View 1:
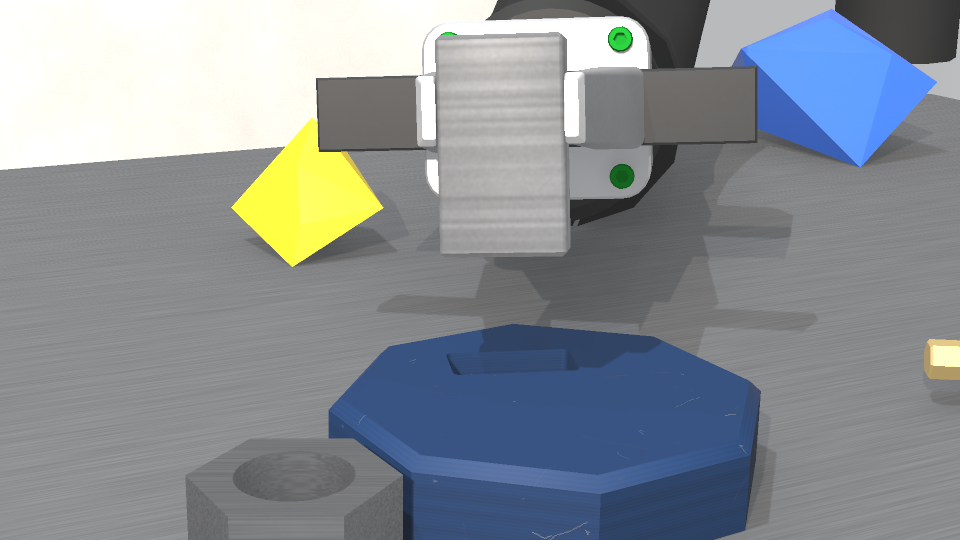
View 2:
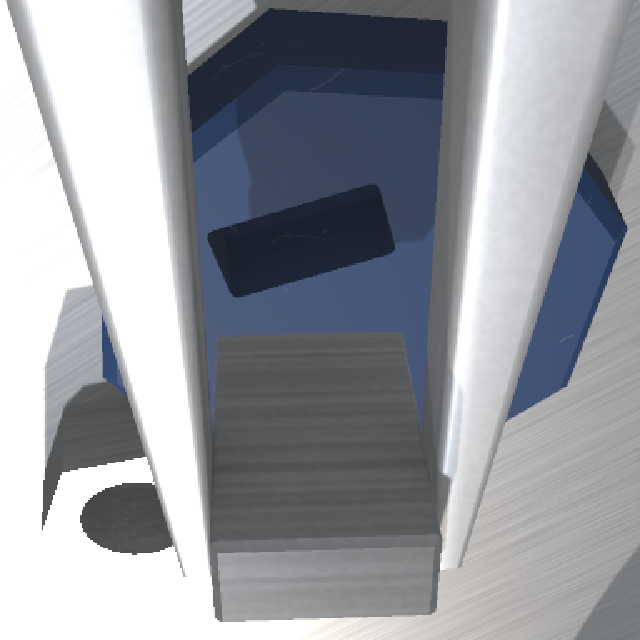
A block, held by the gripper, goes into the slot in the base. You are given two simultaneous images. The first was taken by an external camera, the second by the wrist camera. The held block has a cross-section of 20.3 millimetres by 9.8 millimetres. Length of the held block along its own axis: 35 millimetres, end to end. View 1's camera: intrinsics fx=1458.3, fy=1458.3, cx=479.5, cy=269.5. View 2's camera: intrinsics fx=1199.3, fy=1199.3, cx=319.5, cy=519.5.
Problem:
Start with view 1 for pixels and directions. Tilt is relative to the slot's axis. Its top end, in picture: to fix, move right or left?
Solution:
right
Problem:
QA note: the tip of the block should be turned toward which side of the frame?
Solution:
Left
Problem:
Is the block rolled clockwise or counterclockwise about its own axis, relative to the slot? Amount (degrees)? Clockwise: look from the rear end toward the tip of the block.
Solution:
Clockwise, 16 deg
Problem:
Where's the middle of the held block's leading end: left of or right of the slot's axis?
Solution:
Left
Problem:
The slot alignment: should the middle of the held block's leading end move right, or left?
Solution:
Right
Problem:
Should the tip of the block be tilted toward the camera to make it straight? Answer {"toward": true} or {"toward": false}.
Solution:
{"toward": false}
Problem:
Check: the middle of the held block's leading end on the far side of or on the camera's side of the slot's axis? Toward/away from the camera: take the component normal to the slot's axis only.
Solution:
Camera's side
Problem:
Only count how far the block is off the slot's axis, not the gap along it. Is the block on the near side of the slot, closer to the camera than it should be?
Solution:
Yes
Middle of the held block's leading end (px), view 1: (506, 254)
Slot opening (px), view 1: (512, 361)
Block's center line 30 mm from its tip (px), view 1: (502, 67)
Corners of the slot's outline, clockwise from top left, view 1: (445, 353), (567, 348), (580, 370), (453, 375)
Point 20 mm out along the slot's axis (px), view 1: (514, 245)
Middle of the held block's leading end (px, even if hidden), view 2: (309, 368)
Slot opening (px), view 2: (302, 242)
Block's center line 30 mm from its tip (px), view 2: (323, 547)
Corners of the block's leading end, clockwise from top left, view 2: (223, 338), (395, 333), (392, 397), (226, 401)
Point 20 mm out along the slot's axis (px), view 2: (320, 356)
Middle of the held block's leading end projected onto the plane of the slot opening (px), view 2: (293, 259)
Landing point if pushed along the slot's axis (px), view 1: (504, 366)
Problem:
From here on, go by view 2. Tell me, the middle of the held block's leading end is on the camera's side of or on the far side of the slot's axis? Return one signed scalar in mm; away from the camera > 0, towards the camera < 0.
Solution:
+2.3
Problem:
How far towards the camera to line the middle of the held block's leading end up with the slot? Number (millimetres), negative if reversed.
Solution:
+2.3
